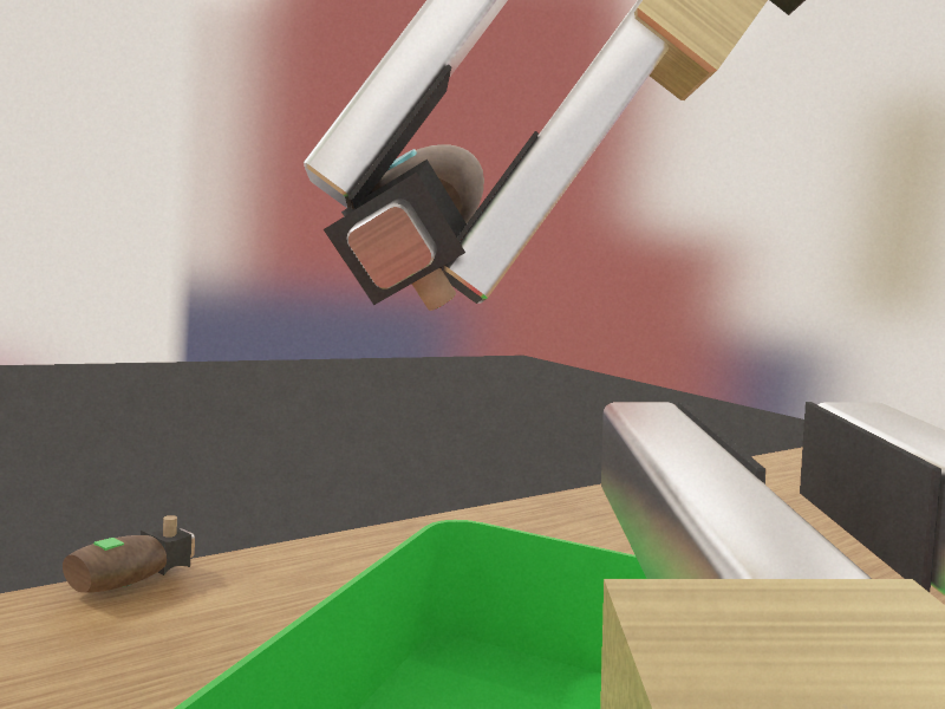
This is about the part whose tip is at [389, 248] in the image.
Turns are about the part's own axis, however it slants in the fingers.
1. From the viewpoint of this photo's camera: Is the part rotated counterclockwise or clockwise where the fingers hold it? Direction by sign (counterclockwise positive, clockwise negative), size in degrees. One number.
-24
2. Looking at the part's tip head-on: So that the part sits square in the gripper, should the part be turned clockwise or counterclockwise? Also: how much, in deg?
24° counterclockwise
